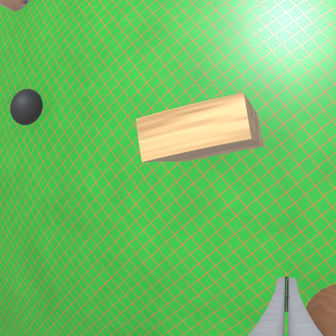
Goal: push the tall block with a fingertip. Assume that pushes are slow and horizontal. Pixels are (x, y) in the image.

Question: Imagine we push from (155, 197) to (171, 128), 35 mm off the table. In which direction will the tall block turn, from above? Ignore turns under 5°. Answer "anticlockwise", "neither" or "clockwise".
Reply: clockwise
